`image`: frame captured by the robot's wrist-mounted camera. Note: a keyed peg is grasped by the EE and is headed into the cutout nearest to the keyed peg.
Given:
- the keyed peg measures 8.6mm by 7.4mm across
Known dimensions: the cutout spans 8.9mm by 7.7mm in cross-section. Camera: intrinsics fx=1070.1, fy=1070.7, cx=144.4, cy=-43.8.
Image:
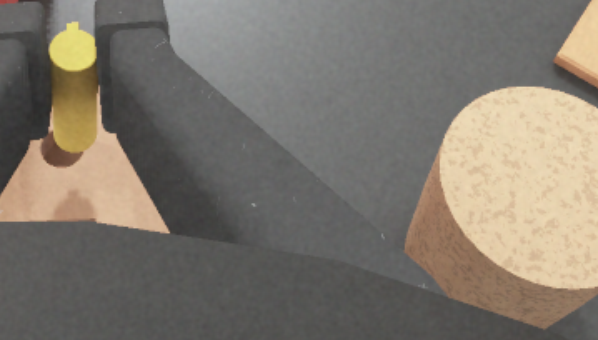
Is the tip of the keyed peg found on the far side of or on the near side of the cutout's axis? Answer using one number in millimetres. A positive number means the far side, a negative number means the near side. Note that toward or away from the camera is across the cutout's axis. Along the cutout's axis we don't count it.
-3
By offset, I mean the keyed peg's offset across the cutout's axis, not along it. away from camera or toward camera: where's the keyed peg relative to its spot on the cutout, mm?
toward camera, 3 mm
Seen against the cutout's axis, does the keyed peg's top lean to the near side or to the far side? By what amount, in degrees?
far side, 1 degree
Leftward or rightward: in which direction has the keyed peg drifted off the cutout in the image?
Rightward
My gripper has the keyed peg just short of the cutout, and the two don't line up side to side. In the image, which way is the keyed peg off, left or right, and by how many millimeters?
Right, 3 mm
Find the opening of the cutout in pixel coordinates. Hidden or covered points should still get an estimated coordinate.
(62, 147)
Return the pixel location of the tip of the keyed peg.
(75, 133)
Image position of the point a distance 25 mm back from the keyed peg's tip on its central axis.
(74, 56)
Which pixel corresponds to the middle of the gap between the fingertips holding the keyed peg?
(73, 50)
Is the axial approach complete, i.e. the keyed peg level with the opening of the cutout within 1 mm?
no
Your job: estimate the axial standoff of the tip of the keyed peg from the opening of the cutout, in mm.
11 mm
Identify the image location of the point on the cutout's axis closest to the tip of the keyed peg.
(58, 120)
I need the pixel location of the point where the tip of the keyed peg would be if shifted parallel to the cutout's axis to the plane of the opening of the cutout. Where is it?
(77, 159)
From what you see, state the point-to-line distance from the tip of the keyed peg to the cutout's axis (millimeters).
4 mm
